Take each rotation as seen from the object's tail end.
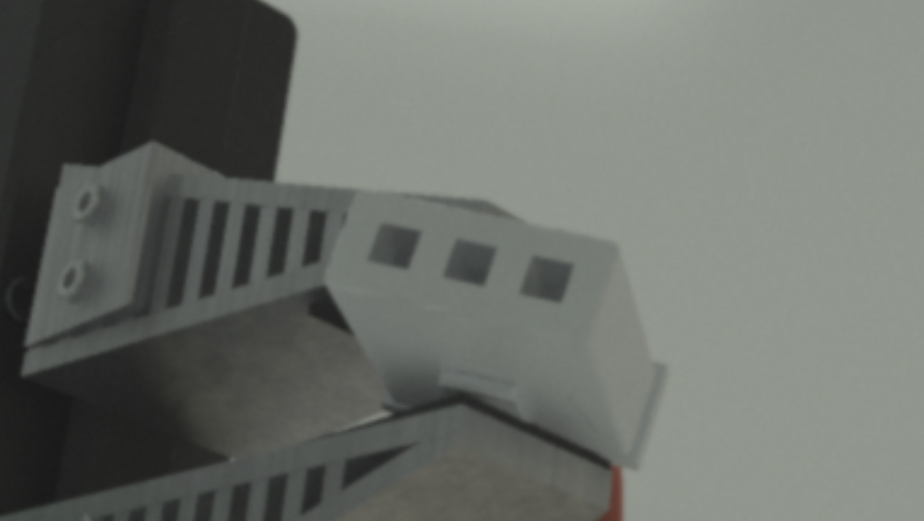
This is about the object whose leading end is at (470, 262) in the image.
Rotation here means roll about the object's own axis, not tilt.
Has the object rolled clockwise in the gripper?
no
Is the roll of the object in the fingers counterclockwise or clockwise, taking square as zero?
counterclockwise
